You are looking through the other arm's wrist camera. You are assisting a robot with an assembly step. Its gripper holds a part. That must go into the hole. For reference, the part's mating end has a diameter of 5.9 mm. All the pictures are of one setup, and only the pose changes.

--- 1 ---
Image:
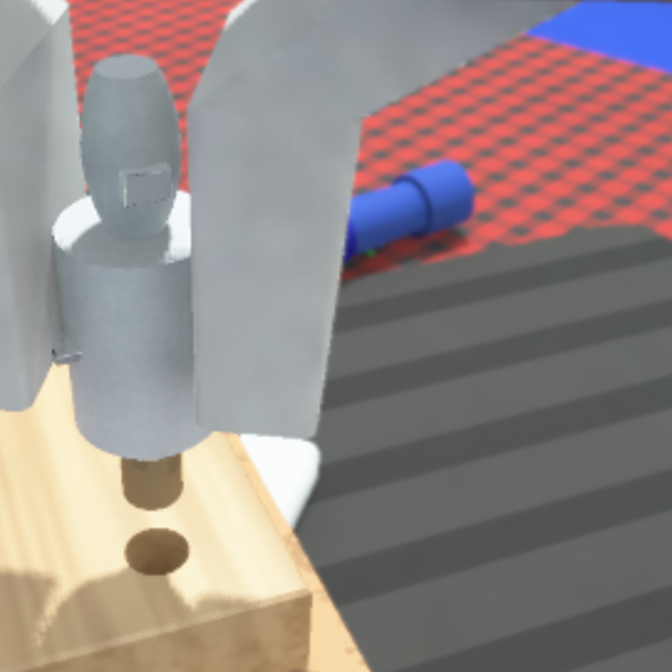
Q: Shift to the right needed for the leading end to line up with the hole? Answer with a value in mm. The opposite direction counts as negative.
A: 0.0
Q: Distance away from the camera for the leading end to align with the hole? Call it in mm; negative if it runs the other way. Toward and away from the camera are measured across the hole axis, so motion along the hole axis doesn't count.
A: 0.0
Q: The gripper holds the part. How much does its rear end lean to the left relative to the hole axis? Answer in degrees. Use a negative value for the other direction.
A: 0
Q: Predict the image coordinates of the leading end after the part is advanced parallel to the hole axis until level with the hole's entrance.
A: (156, 551)

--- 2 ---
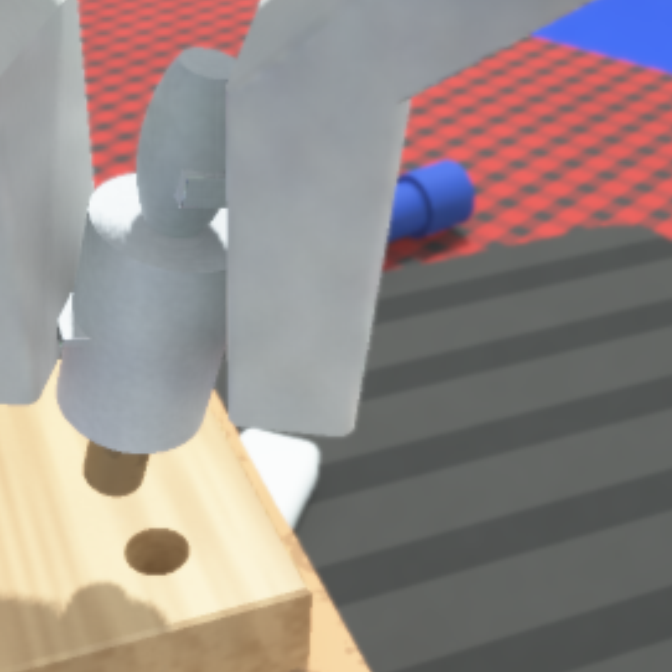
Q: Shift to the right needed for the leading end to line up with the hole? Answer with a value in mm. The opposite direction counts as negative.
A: +3.8
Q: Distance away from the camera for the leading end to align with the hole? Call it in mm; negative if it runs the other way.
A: +0.5
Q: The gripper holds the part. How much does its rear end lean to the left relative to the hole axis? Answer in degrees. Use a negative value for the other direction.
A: -13
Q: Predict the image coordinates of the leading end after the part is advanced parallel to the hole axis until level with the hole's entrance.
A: (120, 557)

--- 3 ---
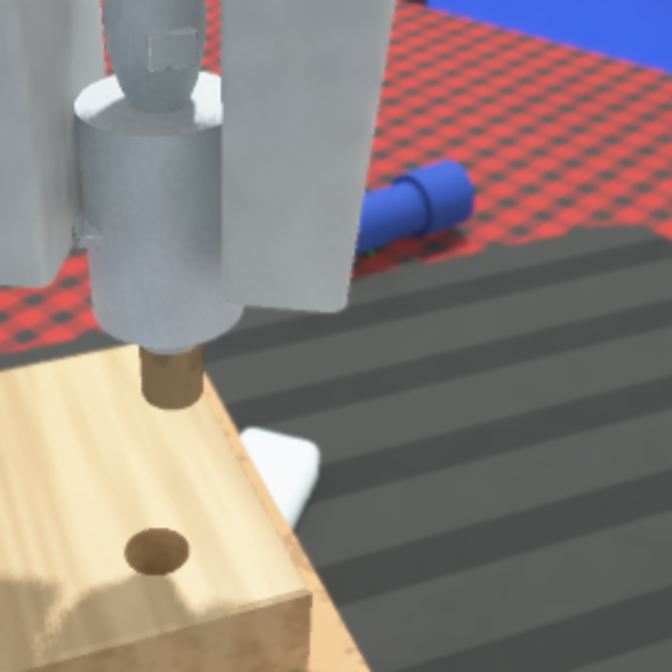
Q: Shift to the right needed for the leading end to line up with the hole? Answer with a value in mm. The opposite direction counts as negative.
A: -2.4
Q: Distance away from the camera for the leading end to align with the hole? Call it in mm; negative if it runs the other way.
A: -3.6
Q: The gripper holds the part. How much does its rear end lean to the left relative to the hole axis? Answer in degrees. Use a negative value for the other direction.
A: 0
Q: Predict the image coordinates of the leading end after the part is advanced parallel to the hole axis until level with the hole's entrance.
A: (179, 524)

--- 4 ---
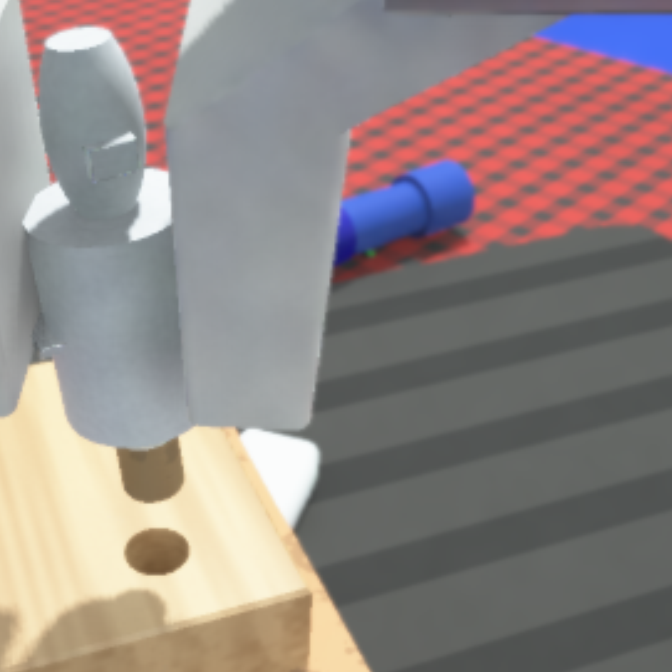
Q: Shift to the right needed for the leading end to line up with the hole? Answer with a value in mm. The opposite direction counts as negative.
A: -0.1
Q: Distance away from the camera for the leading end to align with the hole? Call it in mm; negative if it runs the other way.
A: +2.0
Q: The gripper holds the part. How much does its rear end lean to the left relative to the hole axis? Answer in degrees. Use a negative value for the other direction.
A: +5
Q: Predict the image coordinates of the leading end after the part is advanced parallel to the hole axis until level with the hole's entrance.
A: (159, 565)

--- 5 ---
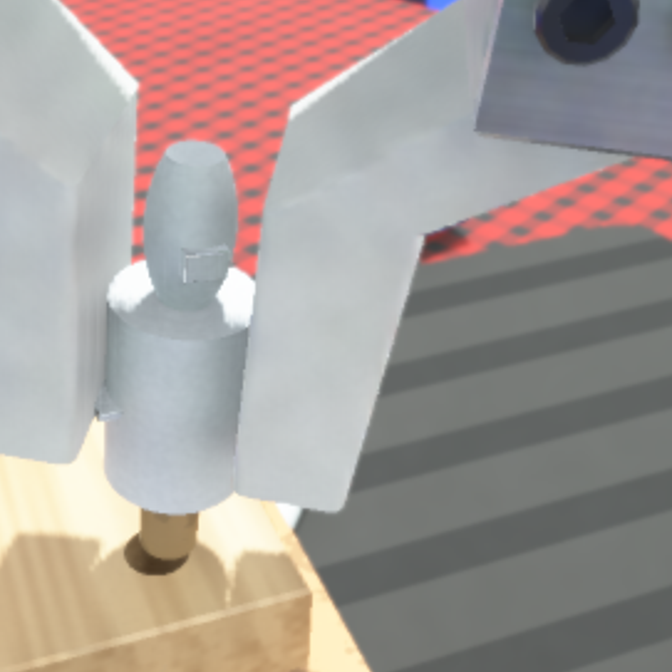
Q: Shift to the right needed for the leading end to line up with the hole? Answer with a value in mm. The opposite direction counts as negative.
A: -1.2
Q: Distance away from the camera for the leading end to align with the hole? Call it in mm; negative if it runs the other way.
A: -0.9
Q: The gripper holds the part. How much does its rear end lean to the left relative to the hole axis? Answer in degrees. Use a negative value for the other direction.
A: -5
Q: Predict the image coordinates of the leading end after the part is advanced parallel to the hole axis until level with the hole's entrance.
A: (168, 543)

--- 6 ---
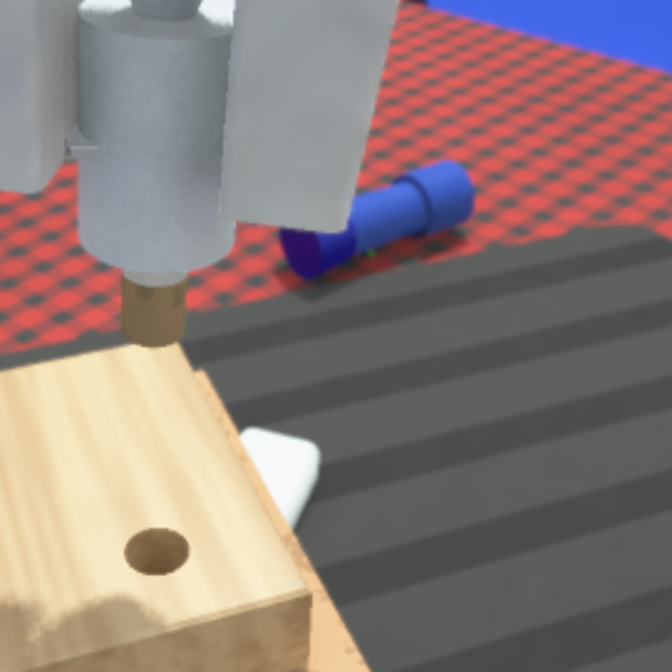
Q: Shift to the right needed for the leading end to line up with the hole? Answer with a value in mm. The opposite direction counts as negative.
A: -0.9
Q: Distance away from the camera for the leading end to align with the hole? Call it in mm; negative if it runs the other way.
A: -4.2
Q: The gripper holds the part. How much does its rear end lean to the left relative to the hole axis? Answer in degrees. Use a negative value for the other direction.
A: -5
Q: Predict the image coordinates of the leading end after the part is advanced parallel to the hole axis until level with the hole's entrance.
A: (163, 521)

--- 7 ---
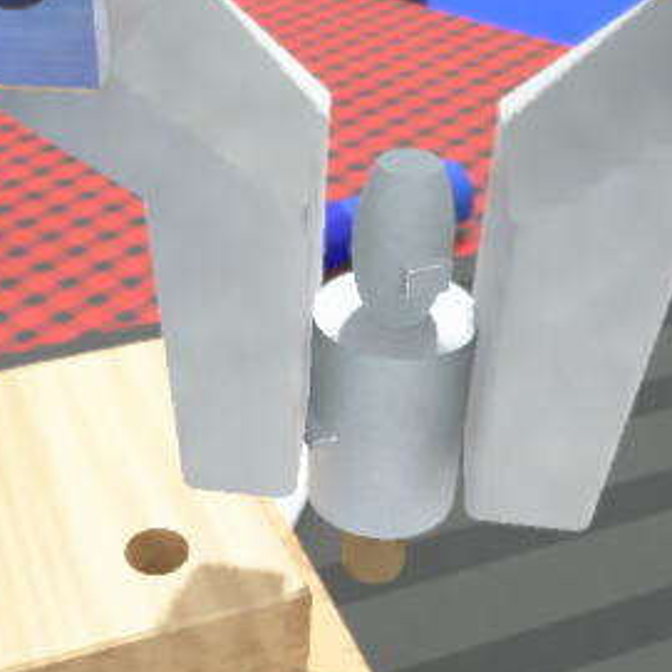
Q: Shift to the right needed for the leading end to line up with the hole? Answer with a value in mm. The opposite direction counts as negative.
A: -21.5
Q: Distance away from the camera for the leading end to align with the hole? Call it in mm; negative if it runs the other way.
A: +2.2
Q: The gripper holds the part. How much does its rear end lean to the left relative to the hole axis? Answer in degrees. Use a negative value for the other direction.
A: 0
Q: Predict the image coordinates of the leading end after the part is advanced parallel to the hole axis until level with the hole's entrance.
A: (370, 573)

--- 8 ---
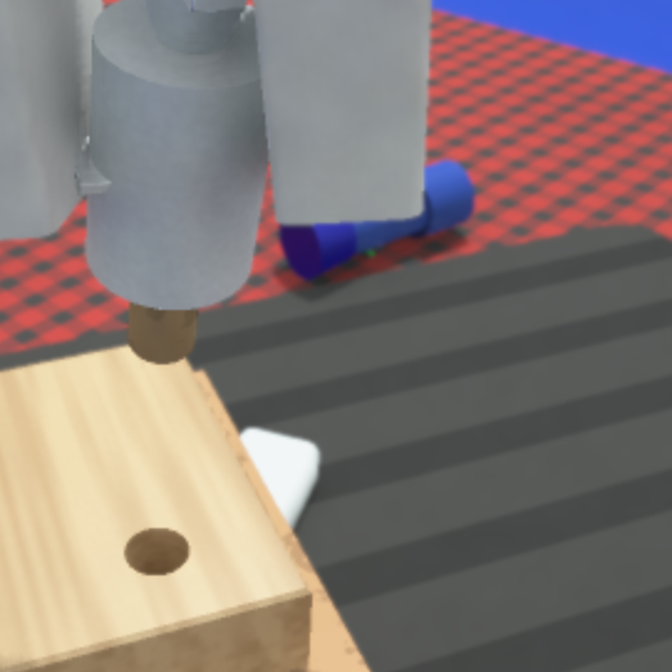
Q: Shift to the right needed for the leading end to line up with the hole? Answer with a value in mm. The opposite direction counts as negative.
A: -1.5
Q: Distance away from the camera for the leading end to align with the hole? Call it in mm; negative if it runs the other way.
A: +0.6
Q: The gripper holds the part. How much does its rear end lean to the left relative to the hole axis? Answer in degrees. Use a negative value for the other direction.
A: -6
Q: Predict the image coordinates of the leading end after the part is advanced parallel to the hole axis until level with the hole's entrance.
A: (171, 554)
